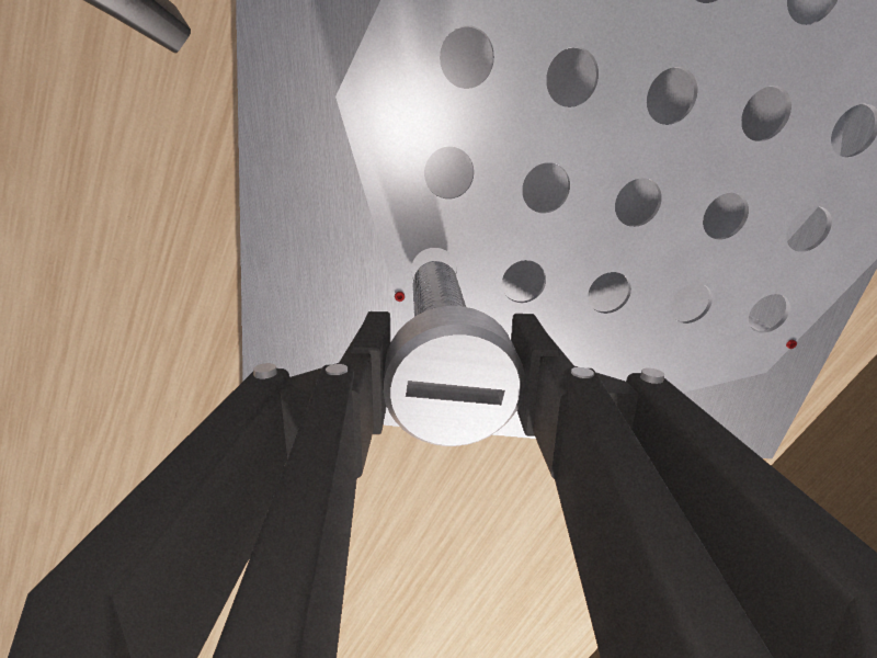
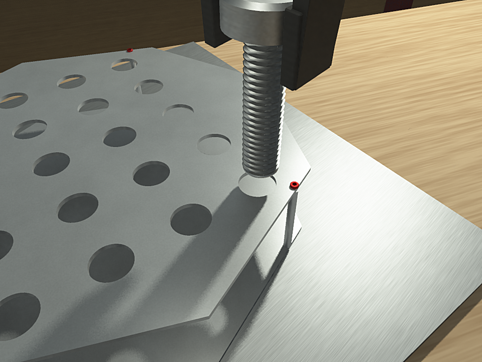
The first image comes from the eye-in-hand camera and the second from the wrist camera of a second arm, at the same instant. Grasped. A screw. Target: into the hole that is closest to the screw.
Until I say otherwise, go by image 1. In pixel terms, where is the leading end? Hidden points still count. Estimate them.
(435, 281)
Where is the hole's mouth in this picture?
(434, 270)
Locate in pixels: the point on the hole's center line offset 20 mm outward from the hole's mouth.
(436, 283)
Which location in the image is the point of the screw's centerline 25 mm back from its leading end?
(438, 302)
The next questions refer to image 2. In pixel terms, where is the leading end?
(260, 166)
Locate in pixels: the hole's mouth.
(257, 182)
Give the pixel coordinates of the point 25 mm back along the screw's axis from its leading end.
(262, 128)
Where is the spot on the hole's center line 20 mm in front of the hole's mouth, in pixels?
(258, 155)
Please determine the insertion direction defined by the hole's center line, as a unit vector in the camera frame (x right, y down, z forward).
[0.01, 0.72, 0.69]
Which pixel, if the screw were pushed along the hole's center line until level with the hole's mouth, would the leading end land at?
(260, 181)
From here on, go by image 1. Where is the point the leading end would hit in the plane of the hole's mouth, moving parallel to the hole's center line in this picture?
(433, 274)
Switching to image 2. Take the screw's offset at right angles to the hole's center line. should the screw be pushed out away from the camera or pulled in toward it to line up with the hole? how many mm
pulled in toward the camera, 1.3 mm
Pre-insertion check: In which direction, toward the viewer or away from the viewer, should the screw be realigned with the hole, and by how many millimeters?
Toward the viewer, 1.3 mm
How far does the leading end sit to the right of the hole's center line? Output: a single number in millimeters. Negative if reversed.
1.5
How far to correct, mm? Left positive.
1.5 mm
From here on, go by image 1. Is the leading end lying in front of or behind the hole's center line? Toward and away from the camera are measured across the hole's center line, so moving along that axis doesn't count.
Behind
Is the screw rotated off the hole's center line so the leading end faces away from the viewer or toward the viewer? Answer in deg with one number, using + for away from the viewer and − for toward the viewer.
-0.9
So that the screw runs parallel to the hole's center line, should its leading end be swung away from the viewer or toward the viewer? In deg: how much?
0.9° away
